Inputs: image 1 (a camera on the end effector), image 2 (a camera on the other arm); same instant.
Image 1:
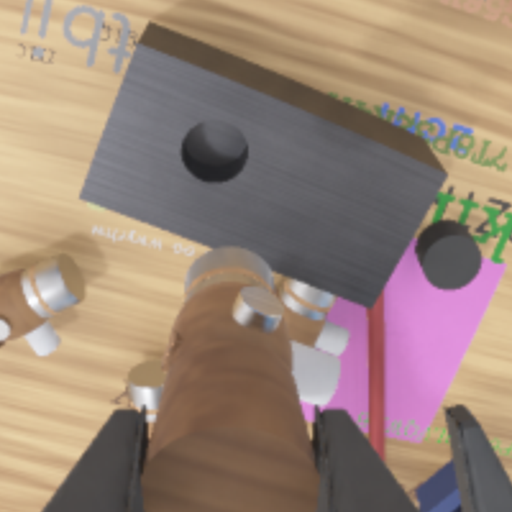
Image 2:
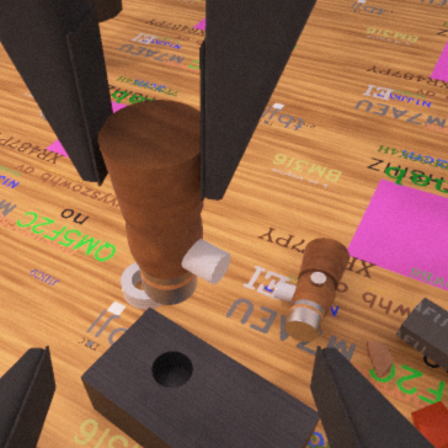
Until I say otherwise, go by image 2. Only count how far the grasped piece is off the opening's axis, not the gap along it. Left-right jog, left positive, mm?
2.2 mm

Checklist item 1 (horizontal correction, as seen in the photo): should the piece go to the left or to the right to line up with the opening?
Left

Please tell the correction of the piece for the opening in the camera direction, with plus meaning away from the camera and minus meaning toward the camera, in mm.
+5.3 mm

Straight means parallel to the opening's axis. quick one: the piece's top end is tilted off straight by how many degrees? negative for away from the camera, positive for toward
+2°

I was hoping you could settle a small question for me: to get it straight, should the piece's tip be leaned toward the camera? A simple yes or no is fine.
Yes

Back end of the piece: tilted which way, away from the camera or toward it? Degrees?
Toward the camera, 2°
